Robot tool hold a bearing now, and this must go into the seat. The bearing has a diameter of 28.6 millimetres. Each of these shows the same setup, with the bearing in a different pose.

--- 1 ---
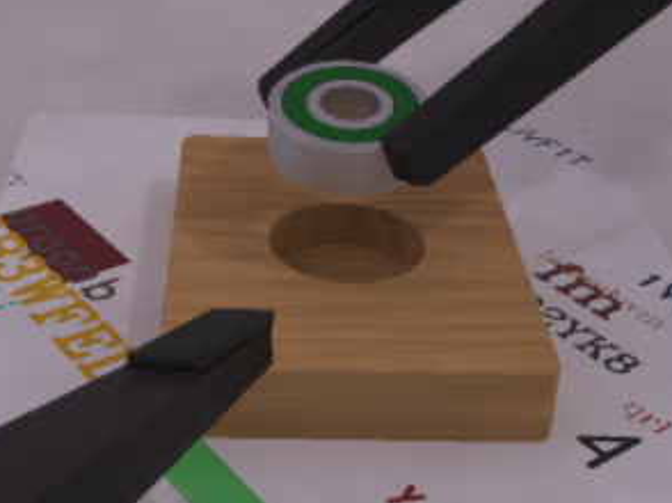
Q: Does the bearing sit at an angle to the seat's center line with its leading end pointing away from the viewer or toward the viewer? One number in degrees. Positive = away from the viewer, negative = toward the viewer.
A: 9
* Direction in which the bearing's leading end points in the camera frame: [-0.05, 0.84, 0.54]
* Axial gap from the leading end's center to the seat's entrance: 20.2 mm

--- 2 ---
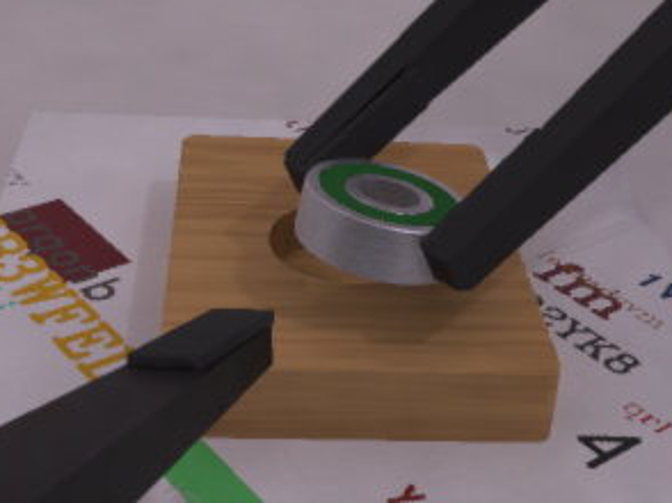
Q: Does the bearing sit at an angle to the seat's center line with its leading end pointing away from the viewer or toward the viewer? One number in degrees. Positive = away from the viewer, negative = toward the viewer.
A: -6
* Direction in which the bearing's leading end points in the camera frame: [-0.22, 0.93, 0.30]
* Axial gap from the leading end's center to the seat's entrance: 10.7 mm

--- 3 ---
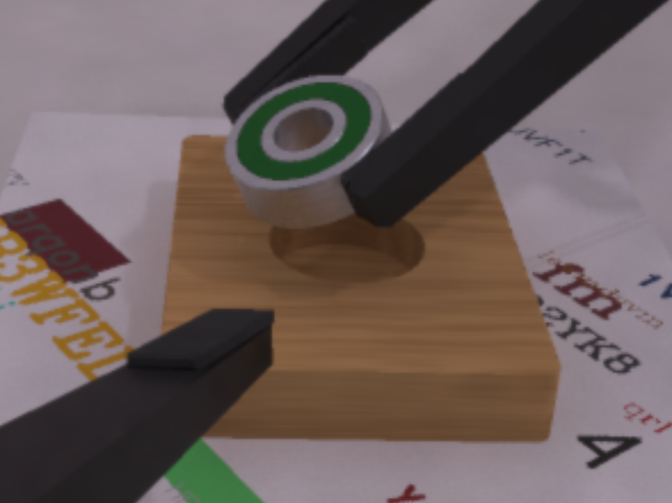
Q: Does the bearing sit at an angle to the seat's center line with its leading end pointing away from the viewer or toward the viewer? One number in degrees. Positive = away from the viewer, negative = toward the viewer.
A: 17
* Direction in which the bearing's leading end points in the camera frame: [0.28, 0.74, 0.61]
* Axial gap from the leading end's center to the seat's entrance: 18.0 mm
